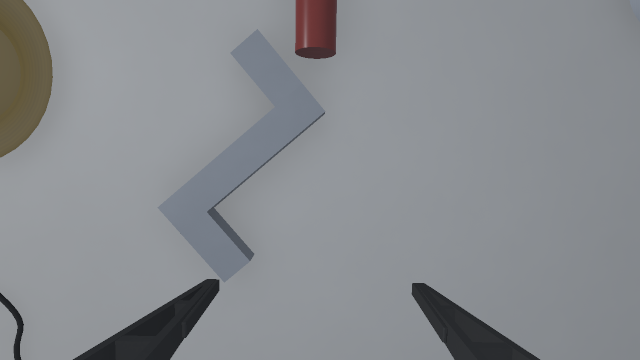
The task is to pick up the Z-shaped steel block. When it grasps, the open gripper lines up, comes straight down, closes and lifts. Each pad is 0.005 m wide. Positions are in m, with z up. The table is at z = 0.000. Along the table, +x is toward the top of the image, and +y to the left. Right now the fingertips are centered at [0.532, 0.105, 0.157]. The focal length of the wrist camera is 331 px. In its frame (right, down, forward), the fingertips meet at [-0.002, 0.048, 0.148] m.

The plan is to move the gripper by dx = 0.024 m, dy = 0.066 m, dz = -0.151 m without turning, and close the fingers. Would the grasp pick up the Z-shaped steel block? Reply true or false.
false

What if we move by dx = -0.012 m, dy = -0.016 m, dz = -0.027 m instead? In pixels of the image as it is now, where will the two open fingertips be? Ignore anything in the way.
[264, 286] and [425, 289]

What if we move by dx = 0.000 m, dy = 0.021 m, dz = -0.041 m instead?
[203, 255] and [354, 258]

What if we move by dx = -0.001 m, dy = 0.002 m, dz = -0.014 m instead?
[223, 275] and [398, 279]

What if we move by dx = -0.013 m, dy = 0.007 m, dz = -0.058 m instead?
[237, 267] and [374, 269]

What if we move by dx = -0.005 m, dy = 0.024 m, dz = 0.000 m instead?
[167, 294] and [359, 298]

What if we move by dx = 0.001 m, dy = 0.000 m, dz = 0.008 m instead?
[213, 290] and [417, 294]
